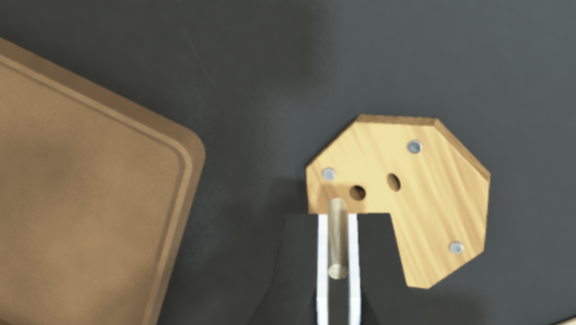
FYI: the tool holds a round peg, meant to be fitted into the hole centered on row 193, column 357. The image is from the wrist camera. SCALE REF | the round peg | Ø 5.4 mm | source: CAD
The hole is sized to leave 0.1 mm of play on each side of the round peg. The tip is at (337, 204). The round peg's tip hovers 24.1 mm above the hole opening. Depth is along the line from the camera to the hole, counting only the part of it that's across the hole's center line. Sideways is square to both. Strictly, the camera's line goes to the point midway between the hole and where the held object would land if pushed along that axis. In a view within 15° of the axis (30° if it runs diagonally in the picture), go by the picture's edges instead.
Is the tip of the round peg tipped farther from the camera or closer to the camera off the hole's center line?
closer
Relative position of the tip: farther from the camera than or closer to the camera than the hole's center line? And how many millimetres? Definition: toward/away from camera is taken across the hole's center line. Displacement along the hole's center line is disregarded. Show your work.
Tip at (337, 204), hole at (357, 193)
Gap along the axis ≈ 24.1 mm
Pushed straight in, it lands at (358, 170)
Its miss has a component of 19.8 px closer to the camera
Scale that way ≈ 2.76 px/mm
Offset = 19.8 / 2.76 = 7.2 mm
Answer: 7.2 mm closer
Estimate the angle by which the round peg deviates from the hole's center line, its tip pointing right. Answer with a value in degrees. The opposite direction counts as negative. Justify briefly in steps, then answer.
Tip at (337, 204)
20 mm back along its center line: (337, 252)
If it were straight, that would be at (316, 238)
The difference has a component of 25.4 px right
At about 3.81 px/mm, that's 25.4 / 3.81 = 6.7 mm
Its tail end leans asin(6.7 / 20) = 20° that way, so its tip points left
Answer: -20
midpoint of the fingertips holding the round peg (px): (337, 244)
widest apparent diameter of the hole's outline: 17 px
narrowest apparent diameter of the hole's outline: 15 px
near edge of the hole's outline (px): (361, 186)
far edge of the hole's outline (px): (353, 199)
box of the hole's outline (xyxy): [349, 185, 366, 200]
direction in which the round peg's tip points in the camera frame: [0.04, -0.65, 0.76]
